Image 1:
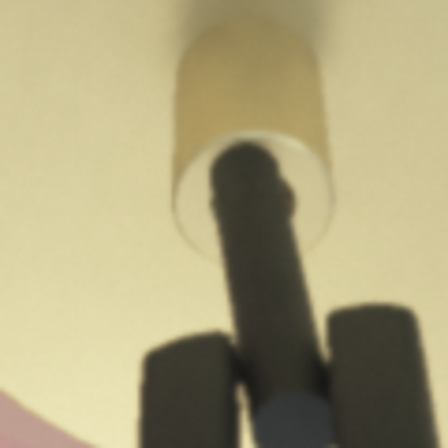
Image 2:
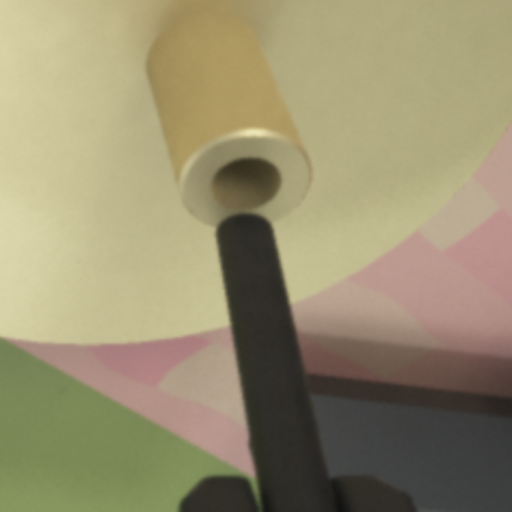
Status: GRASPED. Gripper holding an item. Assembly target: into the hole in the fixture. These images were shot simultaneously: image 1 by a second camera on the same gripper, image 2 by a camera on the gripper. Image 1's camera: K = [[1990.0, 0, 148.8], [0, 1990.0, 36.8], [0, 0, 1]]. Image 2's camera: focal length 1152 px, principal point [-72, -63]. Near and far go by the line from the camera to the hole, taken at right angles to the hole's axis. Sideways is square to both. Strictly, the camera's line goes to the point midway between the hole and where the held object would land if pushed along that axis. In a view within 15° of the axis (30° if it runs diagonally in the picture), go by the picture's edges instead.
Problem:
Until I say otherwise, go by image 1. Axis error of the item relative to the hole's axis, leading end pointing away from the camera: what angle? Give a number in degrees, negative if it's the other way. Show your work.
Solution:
If it were straight, the item would be seen about 31° from end-on
It's seen about 28° from end-on
Its back end leans 31 - 28 = 3° towards the camera, so its leading end points away from the camera
Answer: 3

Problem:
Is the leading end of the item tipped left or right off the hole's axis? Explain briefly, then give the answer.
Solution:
Leading end at [244, 175]
30 mm back along its center line: [285, 384]
If it were straight, that would be at [252, 406]
The difference has a component of 34.3 px right
At about 15.07 px/mm, that's 34.3 / 15.07 = 2.3 mm
Its back end leans asin(2.3 / 30) = 4° that way, so its leading end points left
Answer: left

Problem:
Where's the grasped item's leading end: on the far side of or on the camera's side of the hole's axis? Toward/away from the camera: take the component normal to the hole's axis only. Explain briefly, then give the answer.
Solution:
Image 1: leading end at [244, 175], hole at [253, 204]
Image 2: leading end at [244, 233], hole at [246, 184]
Let g be the gap along the axis, d the offset away from image 1's camera, and s the offset to the right in image 1
s ≈ -0.6 mm
In image 1 it looks -2.4 mm out along the axis: 0.53 g + 0.85 d = -2.4
In image 2 it looks 4.6 mm out along the axis: 0.7 g - 0.61 d - 0.38 s = 4.6
Solving: g = 2.5 mm, d = -4.4 mm
Answer: camera's side

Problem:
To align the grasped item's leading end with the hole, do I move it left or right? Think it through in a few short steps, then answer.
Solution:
Leading end at [244, 175], hole at [253, 204]
Gap along the axis ≈ 2.5 mm
Pushed straight in, it lands at [244, 159]
Its miss has a component of 7.4 px left
Scale that way ≈ 12.26 px/mm
Offset = 7.4 / 12.26 = 0.6 mm
Answer: right
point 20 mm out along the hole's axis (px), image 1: [258, 348]
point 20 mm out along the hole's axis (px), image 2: [301, 342]
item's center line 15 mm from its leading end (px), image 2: [268, 357]
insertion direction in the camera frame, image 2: [0.00, -0.50, 0.87]
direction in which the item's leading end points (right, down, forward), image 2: [0.08, -0.53, 0.84]
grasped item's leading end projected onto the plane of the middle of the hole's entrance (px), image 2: [238, 216]
